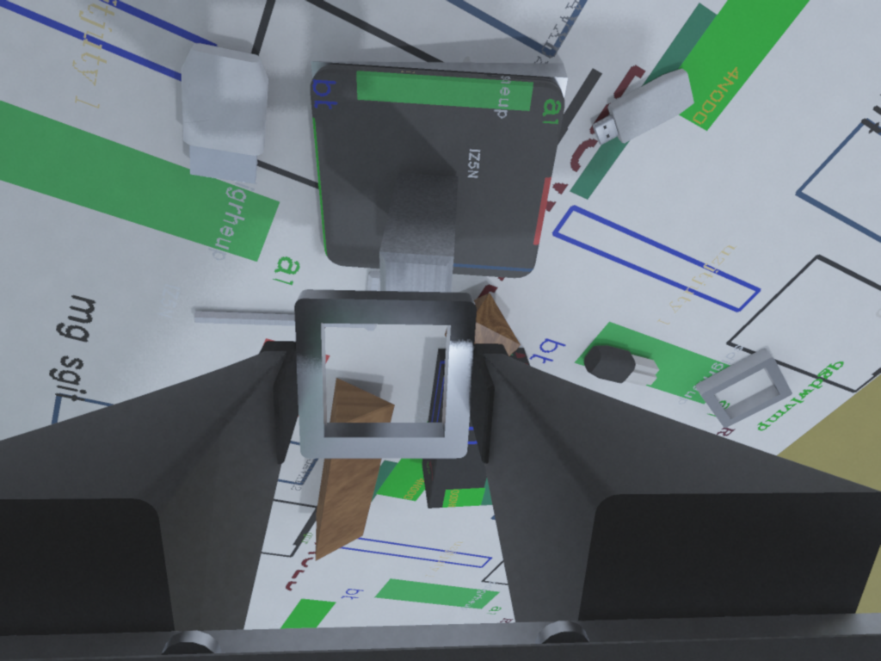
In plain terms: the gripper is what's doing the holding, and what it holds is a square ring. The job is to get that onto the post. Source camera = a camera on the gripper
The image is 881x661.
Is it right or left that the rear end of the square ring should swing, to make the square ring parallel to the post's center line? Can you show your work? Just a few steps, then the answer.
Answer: Leading end at (385, 370)
10 mm back along its center line: (385, 389)
If it were straight, that would be at (380, 402)
The difference has a component of 3.2 px right
At about 4.63 px/mm, that's 3.2 / 4.63 = 0.7 mm
Its rear end leans asin(0.7 / 10) = 4° that way, so its leading end points left
Answer: left
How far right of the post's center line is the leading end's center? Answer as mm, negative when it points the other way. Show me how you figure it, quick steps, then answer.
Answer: Leading end at (385, 370), post at (415, 288)
Gap along the axis ≈ 34.5 mm
Pushed straight on, it lands at (400, 282)
Its miss has a component of 15.2 px left
Scale that way ≈ 3.64 px/mm
Offset = 15.2 / 3.64 = 4.2 mm
Answer: -4.2
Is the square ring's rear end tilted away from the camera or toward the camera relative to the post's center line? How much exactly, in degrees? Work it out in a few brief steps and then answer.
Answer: If it were straight, the square ring would be seen about 45° from end-on
It's seen about 24° from end-on
Its rear end leans 45 - 24 = 21° toward the camera, so its leading end points away from the camera
Answer: toward, 21°
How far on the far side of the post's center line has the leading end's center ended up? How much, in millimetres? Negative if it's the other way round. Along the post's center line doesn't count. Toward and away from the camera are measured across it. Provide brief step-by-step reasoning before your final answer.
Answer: Leading end at (385, 370), post at (415, 288)
Gap along the axis ≈ 34.5 mm
Pushed straight on, it lands at (400, 282)
Its miss has a component of 3.4 px toward the camera
Scale that way ≈ 2.93 px/mm
Offset = 3.4 / 2.93 = 1.2 mm
Answer: -1.2
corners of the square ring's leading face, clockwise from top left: (298, 288), (473, 292), (463, 442), (304, 442)
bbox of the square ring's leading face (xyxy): [298, 288, 473, 442]
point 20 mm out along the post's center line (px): (408, 335)
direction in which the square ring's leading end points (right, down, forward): [-0.07, -0.35, 0.94]
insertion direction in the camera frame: [0.05, -0.65, 0.76]
